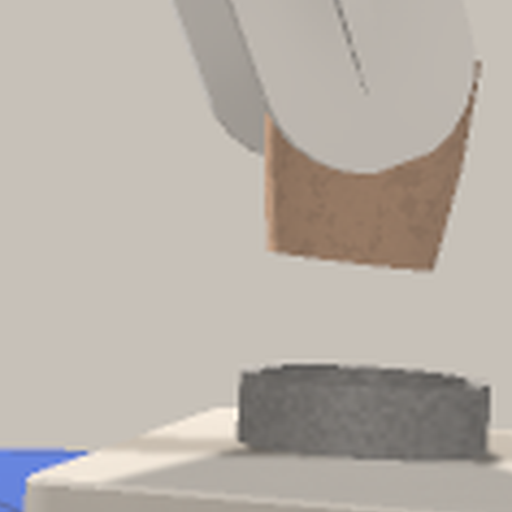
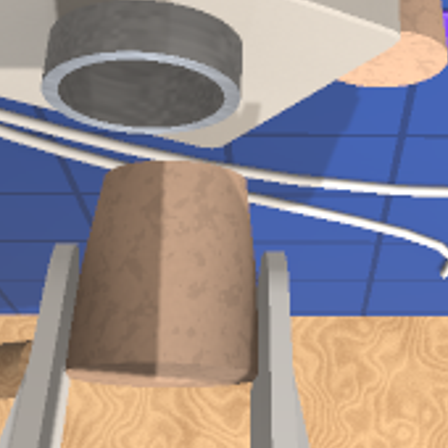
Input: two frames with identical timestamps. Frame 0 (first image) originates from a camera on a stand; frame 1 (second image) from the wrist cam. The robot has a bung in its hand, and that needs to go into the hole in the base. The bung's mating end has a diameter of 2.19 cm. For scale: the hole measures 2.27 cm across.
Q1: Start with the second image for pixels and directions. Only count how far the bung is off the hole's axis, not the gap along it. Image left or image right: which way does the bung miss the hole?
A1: Image right
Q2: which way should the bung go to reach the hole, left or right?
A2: left
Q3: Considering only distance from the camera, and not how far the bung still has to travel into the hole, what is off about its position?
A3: It is too close to the camera
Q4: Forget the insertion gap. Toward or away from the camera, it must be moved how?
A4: Away from the camera
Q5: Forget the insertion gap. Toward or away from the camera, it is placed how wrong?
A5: Too much toward the camera
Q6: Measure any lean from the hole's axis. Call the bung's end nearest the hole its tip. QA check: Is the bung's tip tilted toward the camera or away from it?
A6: The tip is tilted 4° toward the camera.
